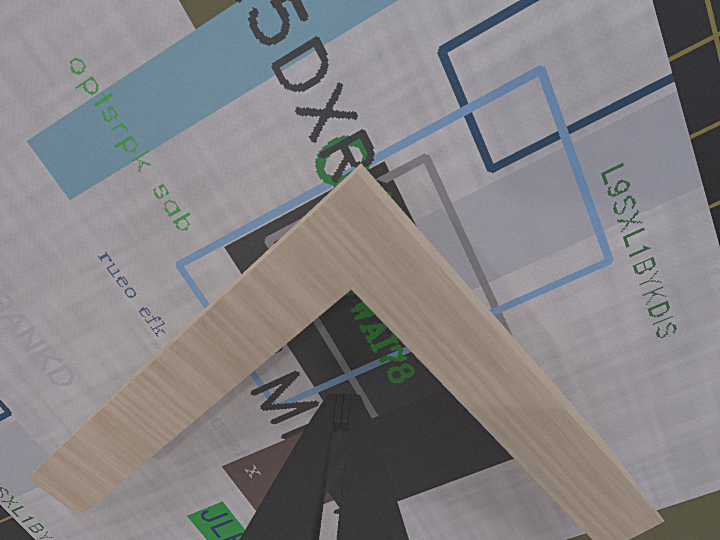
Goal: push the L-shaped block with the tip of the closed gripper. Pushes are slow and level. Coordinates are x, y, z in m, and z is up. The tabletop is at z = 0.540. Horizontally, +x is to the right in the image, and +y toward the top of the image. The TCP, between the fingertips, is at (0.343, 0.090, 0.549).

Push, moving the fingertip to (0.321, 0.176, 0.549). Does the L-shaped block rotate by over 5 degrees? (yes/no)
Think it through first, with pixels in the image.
The push goes from (344, 398) to (266, 148).
In the image, it goes mostly up.
The center of mass is at (349, 362). Projected to the push's height, it's at (350, 351).
The push's line passes left of the center of mass.
Pushing up, left of the center of mass, turns it clockwise.
Answer: yes

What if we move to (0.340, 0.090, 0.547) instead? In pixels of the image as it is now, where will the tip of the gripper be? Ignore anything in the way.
(335, 395)

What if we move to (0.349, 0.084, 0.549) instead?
(361, 411)

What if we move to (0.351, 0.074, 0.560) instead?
(365, 457)

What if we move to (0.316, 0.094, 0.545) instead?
(269, 378)
